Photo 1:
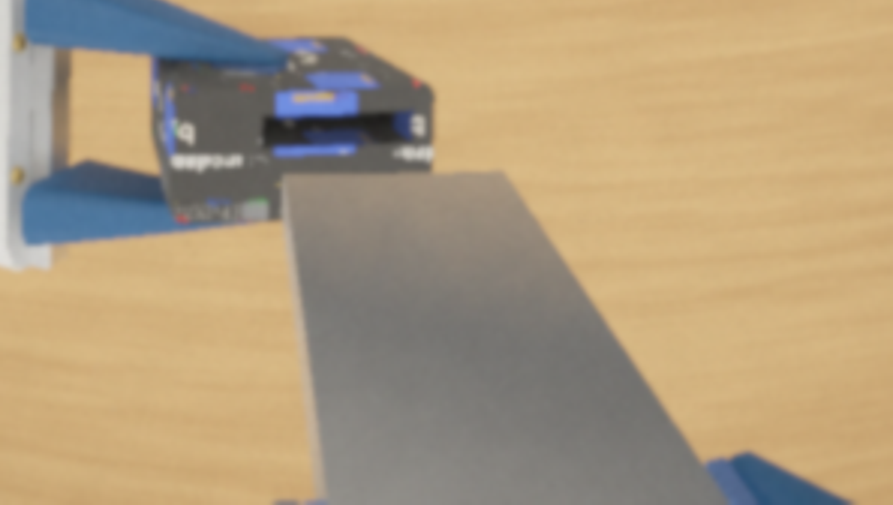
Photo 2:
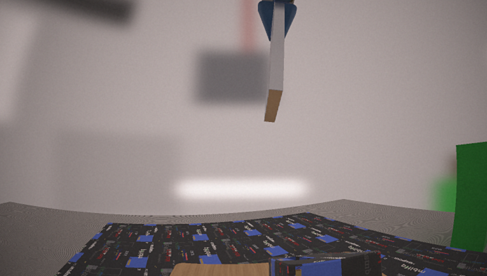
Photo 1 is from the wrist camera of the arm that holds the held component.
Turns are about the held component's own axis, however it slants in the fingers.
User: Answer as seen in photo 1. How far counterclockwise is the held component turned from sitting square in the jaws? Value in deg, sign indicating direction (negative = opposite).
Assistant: 0
